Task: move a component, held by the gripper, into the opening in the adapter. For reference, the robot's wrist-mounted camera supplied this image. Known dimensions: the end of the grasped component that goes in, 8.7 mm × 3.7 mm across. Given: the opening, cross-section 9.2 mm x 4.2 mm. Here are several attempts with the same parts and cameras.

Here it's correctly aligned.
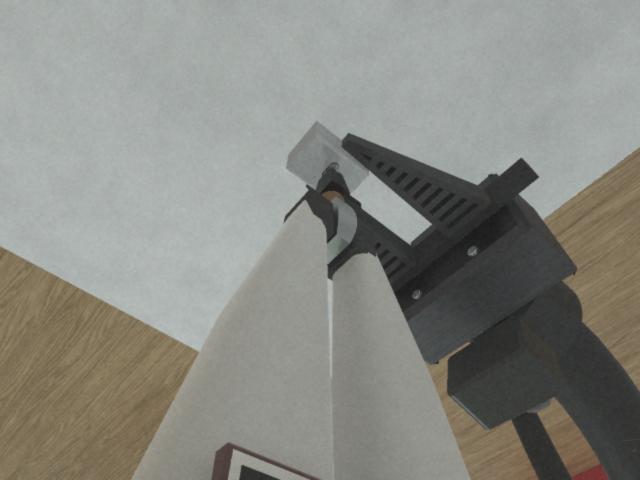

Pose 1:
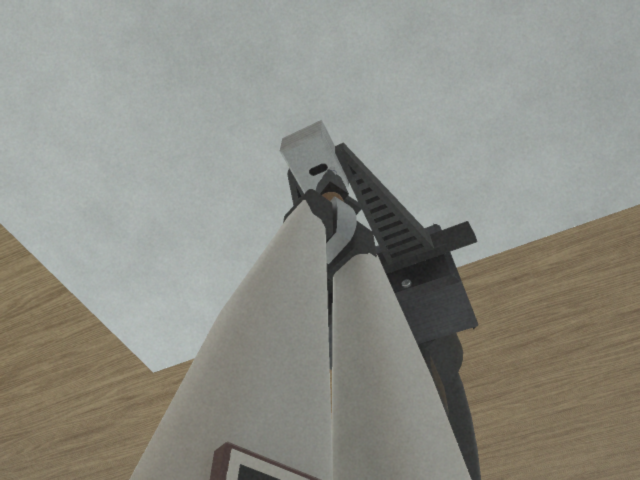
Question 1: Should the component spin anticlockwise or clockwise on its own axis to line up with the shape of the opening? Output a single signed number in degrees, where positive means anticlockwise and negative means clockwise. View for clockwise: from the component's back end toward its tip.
-28

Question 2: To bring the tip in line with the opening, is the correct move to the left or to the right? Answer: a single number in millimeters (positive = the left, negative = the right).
4.7

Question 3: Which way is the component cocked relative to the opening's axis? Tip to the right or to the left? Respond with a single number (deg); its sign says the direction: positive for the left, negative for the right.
1

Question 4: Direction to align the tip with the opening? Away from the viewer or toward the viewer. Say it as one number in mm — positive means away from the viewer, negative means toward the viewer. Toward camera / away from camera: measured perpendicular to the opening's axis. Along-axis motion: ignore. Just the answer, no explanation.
2.8

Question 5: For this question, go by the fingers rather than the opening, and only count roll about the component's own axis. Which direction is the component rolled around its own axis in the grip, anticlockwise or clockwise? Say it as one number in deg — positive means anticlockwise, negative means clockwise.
3

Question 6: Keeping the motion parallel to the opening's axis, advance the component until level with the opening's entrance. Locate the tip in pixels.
(328, 164)

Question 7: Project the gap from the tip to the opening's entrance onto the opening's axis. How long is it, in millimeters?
10.2 mm

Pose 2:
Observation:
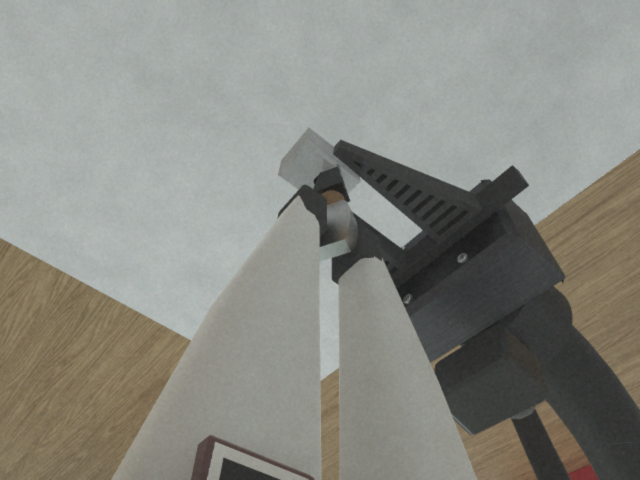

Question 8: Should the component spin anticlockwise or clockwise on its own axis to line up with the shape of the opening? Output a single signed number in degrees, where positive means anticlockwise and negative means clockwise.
28

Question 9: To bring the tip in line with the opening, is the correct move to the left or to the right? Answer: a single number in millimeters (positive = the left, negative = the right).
4.0

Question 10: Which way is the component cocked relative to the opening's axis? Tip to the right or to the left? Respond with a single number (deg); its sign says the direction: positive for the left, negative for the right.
1

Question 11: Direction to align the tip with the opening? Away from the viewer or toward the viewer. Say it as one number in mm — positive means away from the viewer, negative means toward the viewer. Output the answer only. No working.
4.3

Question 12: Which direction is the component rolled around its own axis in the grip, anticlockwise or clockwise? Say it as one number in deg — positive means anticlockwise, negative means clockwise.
-28

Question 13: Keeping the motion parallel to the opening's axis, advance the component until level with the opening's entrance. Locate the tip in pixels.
(331, 169)

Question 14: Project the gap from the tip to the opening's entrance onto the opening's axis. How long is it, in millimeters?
0.2 mm

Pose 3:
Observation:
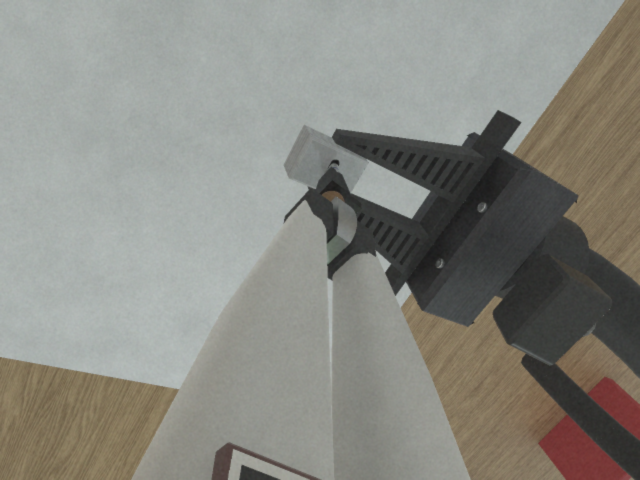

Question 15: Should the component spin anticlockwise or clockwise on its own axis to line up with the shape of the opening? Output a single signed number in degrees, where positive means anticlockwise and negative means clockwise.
10

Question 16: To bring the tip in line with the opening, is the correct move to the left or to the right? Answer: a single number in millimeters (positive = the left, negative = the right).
-1.3

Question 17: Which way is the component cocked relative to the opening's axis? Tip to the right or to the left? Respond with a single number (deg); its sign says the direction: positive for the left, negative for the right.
-14

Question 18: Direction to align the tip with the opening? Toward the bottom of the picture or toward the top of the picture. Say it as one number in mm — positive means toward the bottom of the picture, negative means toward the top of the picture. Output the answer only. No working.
0.0

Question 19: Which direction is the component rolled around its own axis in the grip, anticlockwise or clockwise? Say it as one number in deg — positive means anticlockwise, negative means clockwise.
0

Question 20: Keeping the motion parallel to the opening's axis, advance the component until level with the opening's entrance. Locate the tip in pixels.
(329, 169)

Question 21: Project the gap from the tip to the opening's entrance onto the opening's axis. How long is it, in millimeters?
2.1 mm

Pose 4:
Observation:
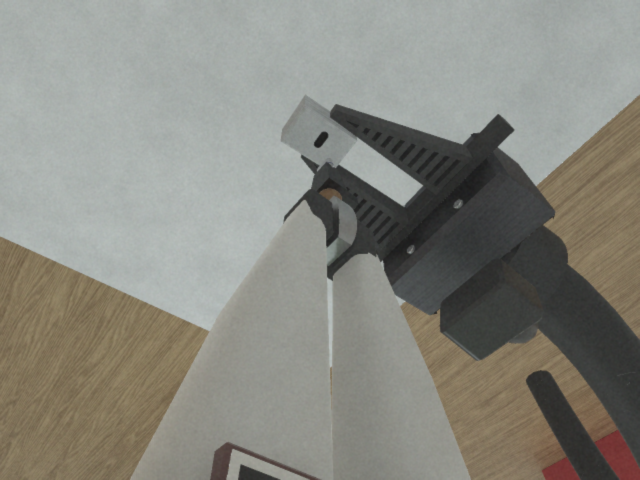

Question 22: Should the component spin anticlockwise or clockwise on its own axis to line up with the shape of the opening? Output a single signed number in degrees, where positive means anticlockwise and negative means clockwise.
4

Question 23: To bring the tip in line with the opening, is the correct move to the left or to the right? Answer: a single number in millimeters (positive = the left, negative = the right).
1.3

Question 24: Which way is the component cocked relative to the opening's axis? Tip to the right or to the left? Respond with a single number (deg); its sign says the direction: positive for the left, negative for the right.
2

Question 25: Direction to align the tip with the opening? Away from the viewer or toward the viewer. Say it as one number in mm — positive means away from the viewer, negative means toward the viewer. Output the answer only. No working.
-1.1

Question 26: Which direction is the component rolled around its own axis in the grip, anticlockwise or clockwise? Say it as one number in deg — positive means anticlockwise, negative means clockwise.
0

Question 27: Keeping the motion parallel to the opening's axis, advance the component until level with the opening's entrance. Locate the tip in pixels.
(324, 141)

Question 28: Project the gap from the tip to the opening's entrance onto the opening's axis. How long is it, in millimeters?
24.1 mm
